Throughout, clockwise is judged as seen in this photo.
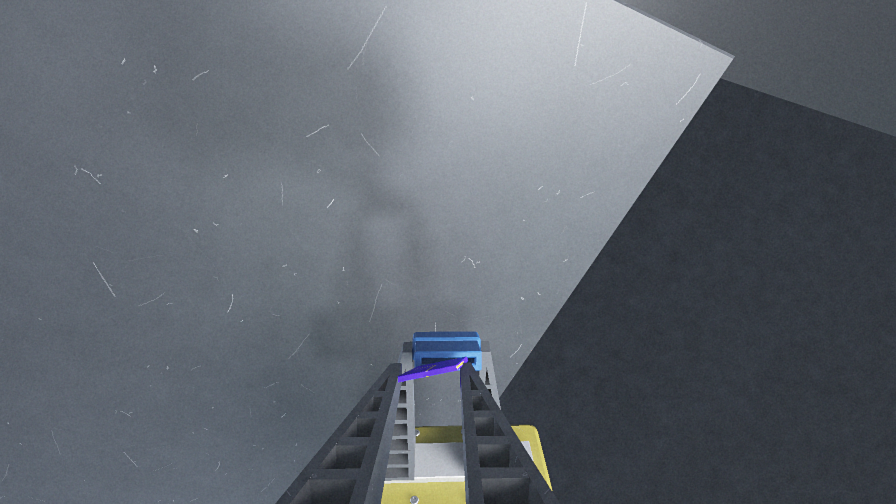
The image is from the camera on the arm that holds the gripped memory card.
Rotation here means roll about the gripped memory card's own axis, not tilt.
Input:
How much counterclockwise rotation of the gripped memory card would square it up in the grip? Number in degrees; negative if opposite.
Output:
-12
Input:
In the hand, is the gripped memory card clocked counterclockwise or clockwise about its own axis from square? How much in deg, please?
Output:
counterclockwise, 12°
